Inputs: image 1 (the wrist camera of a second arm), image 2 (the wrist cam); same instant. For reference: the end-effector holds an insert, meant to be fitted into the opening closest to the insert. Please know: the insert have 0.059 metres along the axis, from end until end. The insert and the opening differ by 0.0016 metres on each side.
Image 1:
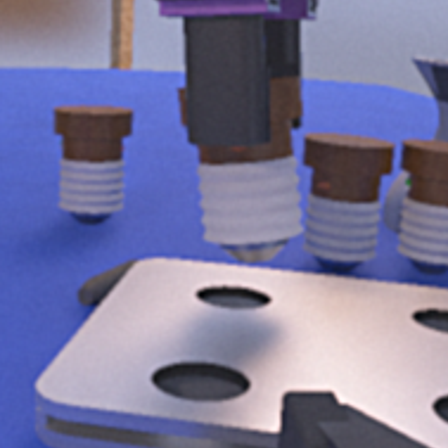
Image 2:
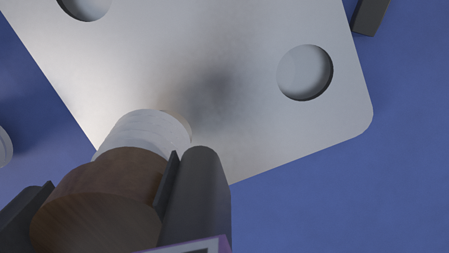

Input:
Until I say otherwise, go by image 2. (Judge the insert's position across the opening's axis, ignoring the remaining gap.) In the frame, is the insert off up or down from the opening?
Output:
up
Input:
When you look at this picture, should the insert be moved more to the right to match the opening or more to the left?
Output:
right
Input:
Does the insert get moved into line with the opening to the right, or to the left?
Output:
right
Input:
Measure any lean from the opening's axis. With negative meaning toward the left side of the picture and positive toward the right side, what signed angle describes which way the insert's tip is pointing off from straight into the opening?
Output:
-2°
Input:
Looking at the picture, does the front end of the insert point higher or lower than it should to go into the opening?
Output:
higher
